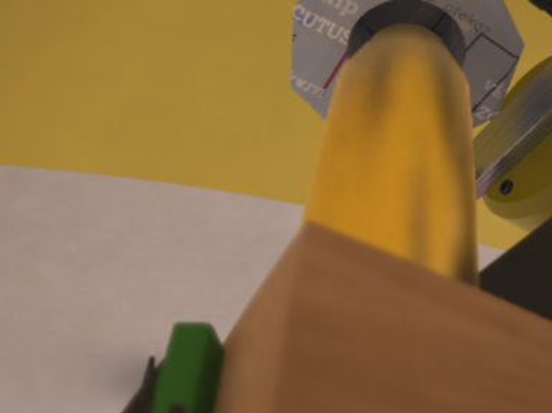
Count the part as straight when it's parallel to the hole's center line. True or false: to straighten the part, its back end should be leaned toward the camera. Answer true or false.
true
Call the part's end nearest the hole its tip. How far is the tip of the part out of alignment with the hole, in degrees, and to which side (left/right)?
3 degrees, right
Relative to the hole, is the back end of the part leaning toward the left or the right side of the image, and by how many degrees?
Toward the left side, 3 degrees
